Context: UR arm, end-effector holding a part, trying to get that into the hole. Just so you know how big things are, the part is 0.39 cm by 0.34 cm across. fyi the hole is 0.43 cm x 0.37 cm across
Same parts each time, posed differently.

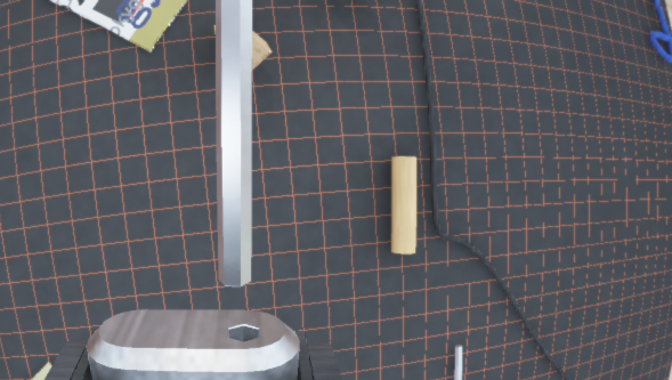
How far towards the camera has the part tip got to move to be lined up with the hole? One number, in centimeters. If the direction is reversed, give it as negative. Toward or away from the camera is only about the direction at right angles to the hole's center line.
0.01
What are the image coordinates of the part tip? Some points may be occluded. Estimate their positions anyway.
(234, 282)

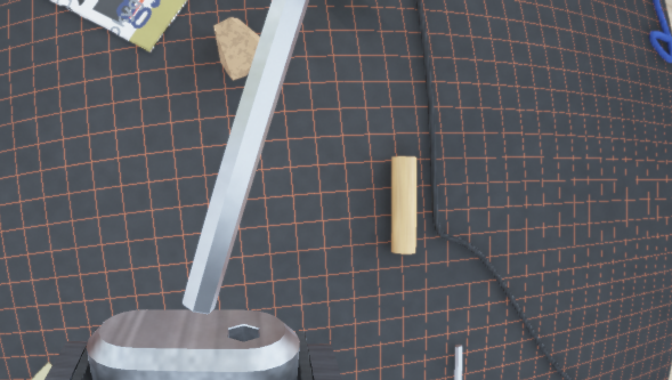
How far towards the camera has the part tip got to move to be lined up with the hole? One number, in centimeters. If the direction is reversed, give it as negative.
-0.25
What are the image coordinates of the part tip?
(198, 307)

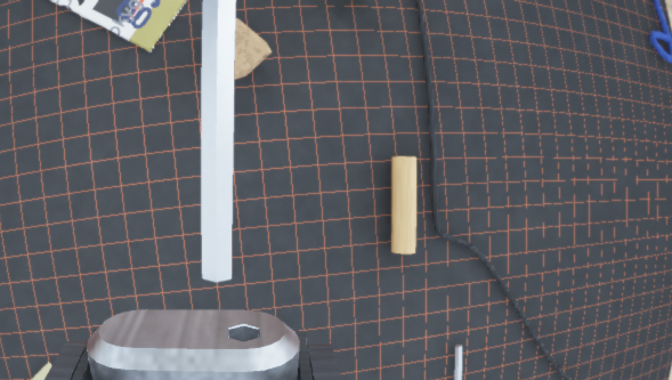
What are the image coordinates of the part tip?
(217, 277)

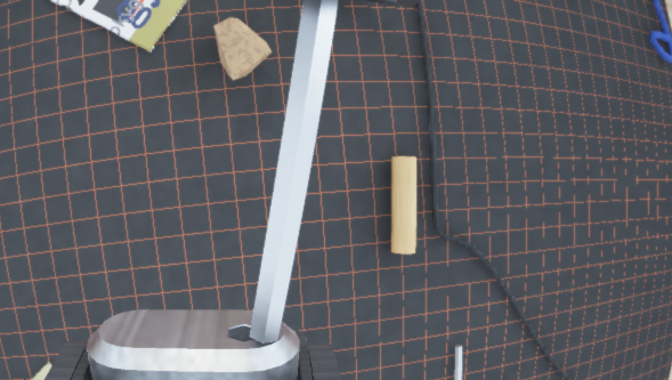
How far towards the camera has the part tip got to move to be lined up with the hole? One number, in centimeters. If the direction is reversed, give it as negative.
-0.15
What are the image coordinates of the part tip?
(263, 336)

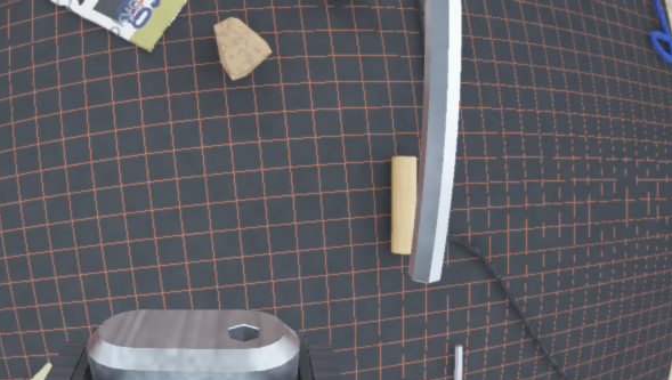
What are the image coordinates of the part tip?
(423, 278)

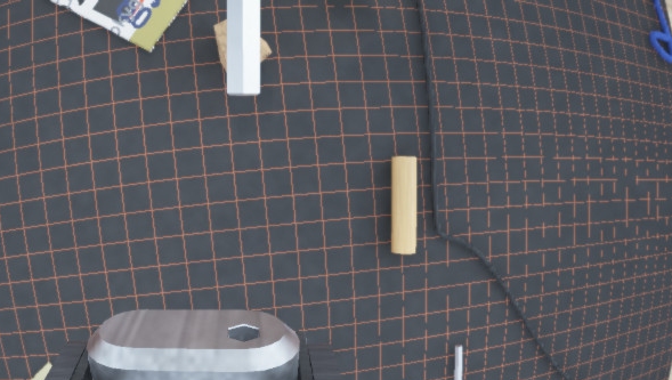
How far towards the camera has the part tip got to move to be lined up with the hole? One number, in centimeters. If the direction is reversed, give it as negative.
0.00
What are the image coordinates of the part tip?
(243, 95)

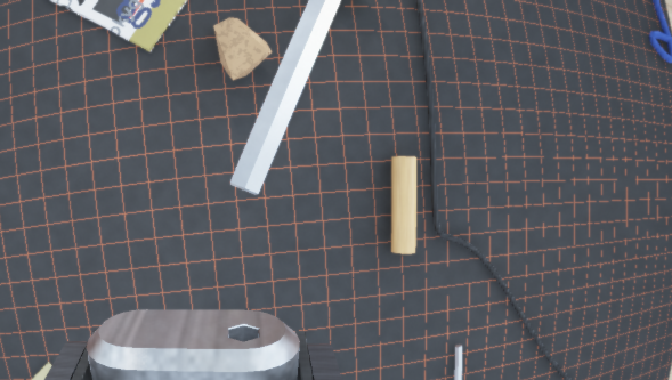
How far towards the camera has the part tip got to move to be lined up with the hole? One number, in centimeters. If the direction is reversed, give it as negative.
0.12
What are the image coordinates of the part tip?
(243, 189)

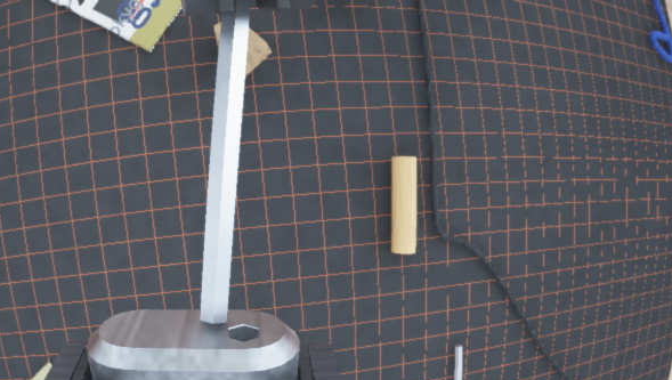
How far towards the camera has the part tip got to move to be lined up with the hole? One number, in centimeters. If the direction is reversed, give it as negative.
0.28
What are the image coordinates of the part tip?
(213, 319)
